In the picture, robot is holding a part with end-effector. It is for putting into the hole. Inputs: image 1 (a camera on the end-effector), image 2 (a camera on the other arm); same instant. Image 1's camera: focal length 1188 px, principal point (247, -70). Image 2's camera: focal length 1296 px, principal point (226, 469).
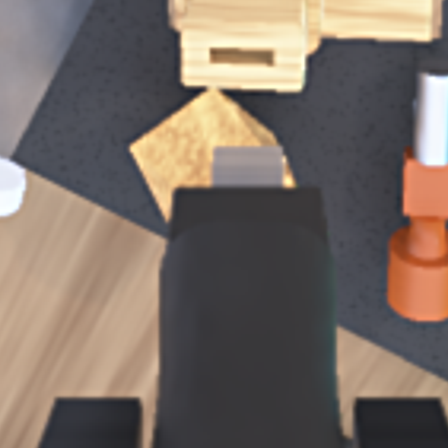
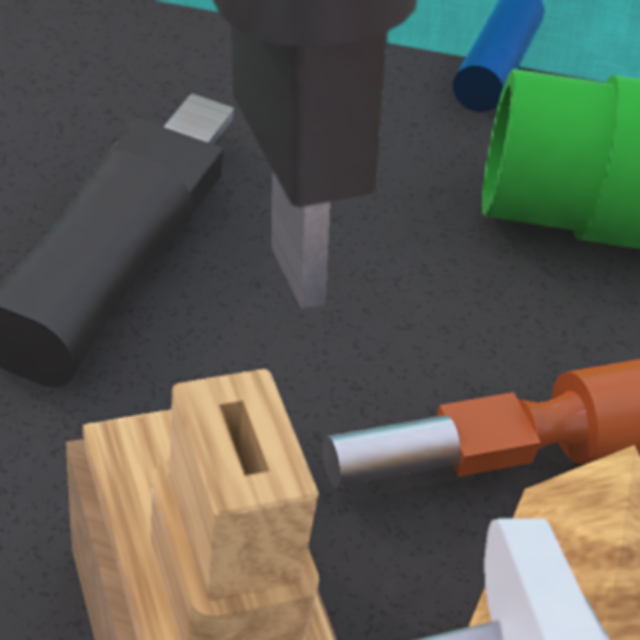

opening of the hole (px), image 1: (241, 56)
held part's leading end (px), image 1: (247, 153)
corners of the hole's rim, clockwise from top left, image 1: (208, 47), (274, 49), (274, 66), (209, 63)
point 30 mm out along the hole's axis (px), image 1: (218, 160)
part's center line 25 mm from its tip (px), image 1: (247, 253)
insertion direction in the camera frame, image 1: [0.10, -0.36, 0.93]
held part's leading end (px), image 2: (297, 277)
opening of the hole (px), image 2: (243, 437)
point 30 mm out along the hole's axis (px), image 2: (268, 227)
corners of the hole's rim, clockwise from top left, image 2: (218, 404), (243, 400), (269, 471), (244, 476)
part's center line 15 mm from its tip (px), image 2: (301, 146)
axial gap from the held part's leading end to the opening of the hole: 20 mm
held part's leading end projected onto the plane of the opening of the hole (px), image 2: (278, 409)
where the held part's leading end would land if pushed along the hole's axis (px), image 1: (260, 85)

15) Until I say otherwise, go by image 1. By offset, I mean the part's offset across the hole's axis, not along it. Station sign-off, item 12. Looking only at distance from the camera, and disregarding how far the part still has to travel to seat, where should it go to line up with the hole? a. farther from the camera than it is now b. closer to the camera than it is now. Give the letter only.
b

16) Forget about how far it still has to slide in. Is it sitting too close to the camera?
No

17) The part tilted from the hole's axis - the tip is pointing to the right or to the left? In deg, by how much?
5° left

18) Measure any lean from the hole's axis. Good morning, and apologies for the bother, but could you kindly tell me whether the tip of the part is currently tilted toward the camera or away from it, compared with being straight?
Away

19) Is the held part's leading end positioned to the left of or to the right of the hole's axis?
right

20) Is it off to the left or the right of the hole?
right

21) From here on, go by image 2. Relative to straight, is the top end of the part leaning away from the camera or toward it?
It leans 4 degrees away from the camera.

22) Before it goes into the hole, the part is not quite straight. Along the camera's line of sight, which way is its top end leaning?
Away from the camera

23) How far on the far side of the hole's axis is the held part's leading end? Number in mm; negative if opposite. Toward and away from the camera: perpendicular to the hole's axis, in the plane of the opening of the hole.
+5

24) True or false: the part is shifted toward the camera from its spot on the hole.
False

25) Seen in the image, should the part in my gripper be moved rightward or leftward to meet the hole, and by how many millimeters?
Leftward, 3 mm
